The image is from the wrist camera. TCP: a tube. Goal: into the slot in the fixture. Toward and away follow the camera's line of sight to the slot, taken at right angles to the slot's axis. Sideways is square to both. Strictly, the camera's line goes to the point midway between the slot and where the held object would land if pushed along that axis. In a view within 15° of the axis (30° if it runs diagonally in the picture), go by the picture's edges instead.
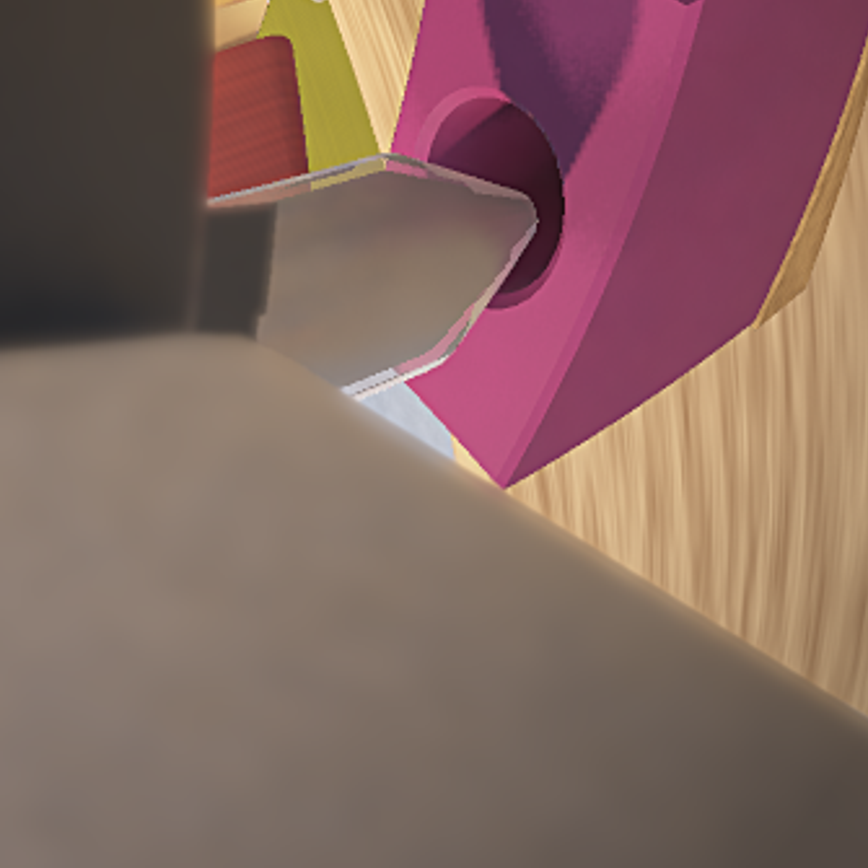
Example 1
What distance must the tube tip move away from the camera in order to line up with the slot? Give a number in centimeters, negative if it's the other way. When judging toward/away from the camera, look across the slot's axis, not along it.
+0.9
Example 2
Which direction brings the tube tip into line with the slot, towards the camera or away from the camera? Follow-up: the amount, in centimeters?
away, 0.9 cm
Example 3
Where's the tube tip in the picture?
x=518, y=217
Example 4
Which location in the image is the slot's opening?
x=483, y=199
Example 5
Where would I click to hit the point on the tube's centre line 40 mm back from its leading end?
x=318, y=291
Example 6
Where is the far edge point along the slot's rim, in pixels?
x=422, y=223
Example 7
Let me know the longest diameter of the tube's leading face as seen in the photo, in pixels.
51 px
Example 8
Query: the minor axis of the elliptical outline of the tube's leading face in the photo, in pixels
35 px
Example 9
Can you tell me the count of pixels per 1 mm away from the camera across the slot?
4.6
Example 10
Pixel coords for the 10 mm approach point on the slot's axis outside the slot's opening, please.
x=441, y=214
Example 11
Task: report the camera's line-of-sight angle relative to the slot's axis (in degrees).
43°
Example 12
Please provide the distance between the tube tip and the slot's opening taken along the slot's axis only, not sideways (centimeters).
0.3 cm
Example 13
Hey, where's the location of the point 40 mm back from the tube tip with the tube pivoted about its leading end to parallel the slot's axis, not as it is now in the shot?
x=318, y=291
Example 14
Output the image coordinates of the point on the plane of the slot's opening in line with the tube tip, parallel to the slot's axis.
x=532, y=211
